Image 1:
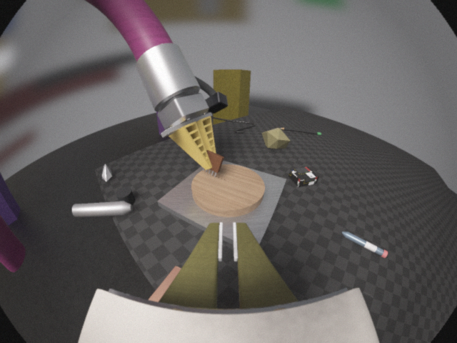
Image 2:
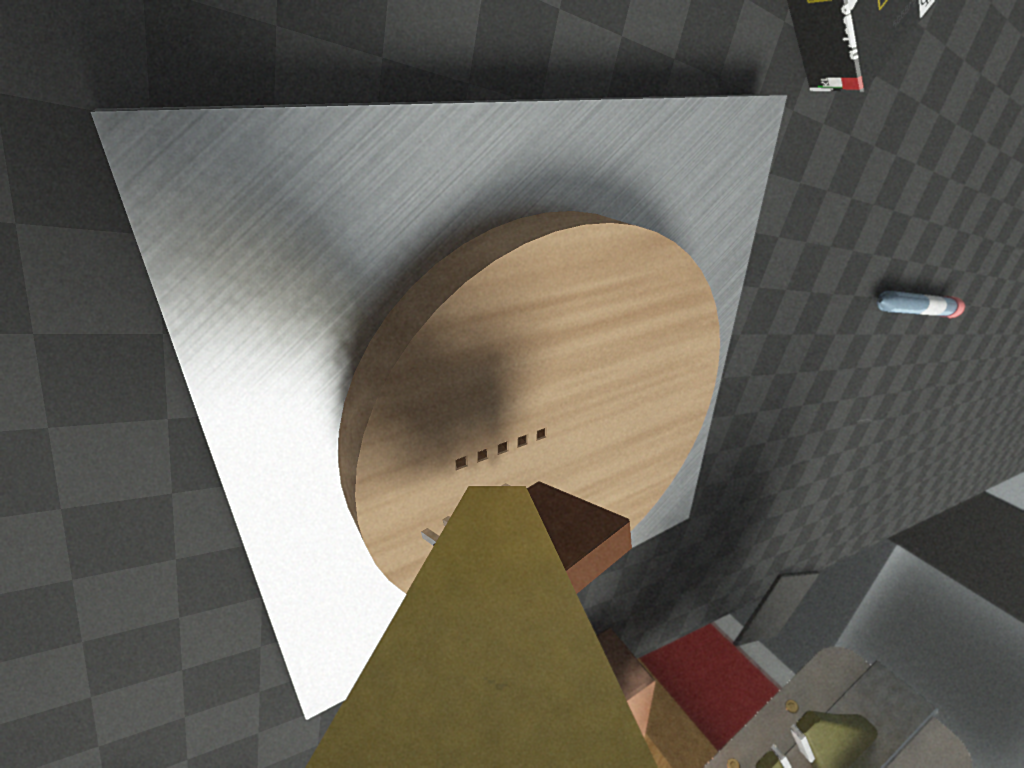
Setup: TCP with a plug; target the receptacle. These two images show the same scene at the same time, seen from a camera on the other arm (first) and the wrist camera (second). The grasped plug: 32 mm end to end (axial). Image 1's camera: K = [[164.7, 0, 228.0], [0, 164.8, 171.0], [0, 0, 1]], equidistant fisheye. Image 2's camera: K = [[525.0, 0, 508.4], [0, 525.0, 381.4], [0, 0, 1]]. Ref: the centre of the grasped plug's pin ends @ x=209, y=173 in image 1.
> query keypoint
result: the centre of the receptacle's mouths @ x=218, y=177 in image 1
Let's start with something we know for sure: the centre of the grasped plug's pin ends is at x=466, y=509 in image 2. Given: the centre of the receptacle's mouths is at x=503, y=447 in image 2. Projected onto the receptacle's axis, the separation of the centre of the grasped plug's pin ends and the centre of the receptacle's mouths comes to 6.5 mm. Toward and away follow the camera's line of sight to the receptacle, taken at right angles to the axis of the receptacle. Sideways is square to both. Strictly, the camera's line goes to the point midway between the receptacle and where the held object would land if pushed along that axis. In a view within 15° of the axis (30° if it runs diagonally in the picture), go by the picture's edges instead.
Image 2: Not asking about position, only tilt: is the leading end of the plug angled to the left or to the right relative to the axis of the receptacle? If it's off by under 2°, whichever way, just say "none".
left
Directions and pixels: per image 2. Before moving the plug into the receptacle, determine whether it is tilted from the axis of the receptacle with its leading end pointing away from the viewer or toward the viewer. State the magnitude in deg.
7° away
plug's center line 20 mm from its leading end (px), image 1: x=212, y=161
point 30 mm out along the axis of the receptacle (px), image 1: x=218, y=159
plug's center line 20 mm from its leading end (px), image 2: x=533, y=546
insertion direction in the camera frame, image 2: [-0.51, -0.43, 0.74]
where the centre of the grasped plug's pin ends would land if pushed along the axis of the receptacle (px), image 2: x=452, y=490
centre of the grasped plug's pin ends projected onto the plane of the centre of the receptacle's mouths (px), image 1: x=209, y=177
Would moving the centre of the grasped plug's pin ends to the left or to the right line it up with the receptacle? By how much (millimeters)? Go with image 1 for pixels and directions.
14.1 mm right
